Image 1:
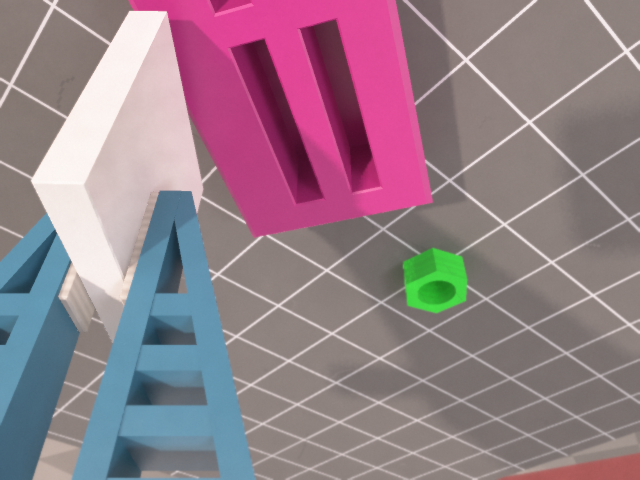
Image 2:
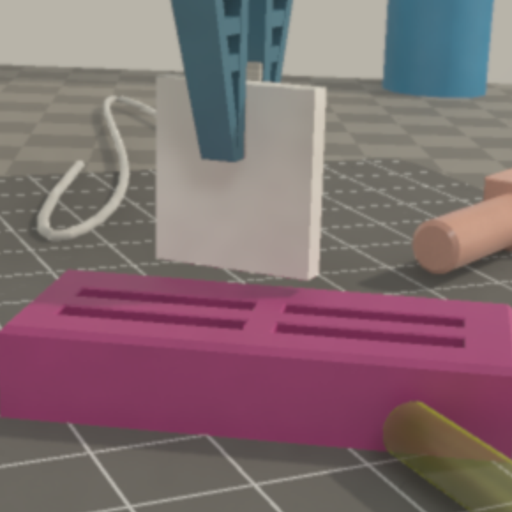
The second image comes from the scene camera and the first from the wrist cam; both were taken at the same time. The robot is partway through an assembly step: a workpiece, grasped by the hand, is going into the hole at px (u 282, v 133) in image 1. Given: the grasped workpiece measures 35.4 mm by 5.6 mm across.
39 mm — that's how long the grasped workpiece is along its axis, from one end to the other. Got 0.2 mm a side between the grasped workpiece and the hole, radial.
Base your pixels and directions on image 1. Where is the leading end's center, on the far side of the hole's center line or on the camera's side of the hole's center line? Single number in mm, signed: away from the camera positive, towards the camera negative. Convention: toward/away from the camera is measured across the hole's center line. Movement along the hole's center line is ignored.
-0.9
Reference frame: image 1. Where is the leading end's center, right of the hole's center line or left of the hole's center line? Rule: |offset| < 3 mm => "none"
Left
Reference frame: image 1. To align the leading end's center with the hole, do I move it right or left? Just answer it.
Right
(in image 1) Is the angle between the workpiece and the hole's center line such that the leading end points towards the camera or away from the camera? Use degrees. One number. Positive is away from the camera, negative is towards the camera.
-1
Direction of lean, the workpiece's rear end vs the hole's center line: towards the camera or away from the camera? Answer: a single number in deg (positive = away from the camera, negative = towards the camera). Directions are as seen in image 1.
1
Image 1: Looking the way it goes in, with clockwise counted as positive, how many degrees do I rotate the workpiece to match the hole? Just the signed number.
-16
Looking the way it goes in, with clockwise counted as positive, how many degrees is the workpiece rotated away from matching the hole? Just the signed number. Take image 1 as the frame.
+16
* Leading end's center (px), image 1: (171, 111)
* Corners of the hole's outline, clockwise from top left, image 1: (229, 49), (264, 40), (323, 199), (296, 205)
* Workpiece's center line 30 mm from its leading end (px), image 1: (125, 238)
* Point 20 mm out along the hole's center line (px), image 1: (275, 206)
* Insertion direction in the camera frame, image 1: [0.01, -0.72, 0.69]
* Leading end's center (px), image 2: (236, 266)
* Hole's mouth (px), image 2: (166, 298)
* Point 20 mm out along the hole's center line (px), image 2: (166, 200)
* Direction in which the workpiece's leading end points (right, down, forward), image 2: [-0.04, 0.95, 0.29]
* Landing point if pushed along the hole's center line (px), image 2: (235, 280)
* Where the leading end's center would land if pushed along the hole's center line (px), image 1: (174, 101)
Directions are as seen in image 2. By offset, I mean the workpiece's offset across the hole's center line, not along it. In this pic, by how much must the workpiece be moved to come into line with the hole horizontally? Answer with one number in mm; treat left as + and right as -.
+14.3 mm
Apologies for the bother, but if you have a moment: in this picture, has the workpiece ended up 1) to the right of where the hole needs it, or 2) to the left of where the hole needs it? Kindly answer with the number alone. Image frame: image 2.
1
